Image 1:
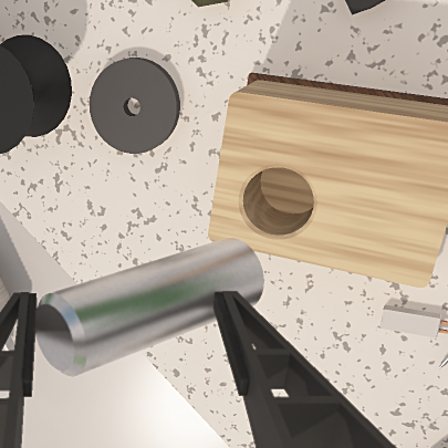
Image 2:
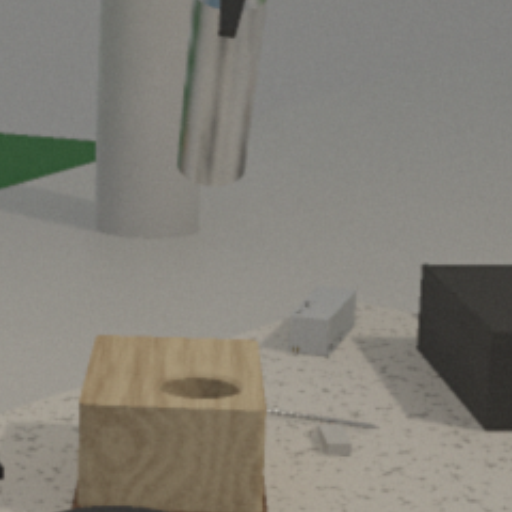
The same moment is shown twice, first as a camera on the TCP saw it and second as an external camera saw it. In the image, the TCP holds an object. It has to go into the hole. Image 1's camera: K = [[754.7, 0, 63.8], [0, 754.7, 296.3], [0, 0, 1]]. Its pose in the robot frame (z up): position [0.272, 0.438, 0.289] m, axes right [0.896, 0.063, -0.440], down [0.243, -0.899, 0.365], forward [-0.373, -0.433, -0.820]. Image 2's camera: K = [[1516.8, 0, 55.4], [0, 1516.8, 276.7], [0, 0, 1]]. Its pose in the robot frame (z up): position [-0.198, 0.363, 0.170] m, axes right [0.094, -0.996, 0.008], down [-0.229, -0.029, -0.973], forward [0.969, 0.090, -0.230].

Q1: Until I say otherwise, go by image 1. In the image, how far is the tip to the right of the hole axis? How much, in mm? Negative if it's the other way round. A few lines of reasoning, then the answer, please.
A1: Tip at (240, 272), hole at (276, 202)
Gap along the axis ≈ 63.8 mm
Pushed straight in, it lands at (287, 208)
Its miss has a component of 10.9 px right
Scale that way ≈ 3.01 px/mm
Offset = 10.9 / 3.01 = 3.6 mm
Answer: +3.6

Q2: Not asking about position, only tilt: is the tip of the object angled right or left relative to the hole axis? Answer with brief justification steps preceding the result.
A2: Tip at (240, 272)
50 mm back along its center line: (93, 323)
If it were straight, that would be at (182, 350)
The difference has a component of 100.8 px left
At about 4.25 px/mm, that's 100.8 / 4.25 = 23.7 mm
Its rear end leans asin(23.7 / 50) = 28° that way, so its tip points right
Answer: right

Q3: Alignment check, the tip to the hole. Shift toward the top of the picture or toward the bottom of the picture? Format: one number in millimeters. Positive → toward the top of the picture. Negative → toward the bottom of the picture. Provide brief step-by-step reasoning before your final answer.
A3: Tip at (240, 272), hole at (276, 202)
Gap along the axis ≈ 63.8 mm
Pushed straight in, it lands at (287, 208)
Its miss has a component of 4.4 px toward the bottom of the picture
Scale that way ≈ 2.86 px/mm
Offset = 4.4 / 2.86 = 1.5 mm
Answer: +1.5
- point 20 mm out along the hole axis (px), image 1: (263, 219)
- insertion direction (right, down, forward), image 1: [0.44, -0.36, 0.82]
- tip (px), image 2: (210, 170)
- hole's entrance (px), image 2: (199, 385)
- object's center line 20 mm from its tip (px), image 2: (217, 113)
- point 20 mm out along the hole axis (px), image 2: (201, 320)
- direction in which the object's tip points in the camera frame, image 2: [-0.02, 0.75, 0.66]
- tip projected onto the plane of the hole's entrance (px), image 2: (204, 381)

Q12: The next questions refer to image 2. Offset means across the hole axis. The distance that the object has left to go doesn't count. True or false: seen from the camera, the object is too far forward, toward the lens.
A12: False

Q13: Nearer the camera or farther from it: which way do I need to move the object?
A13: Nearer the camera.
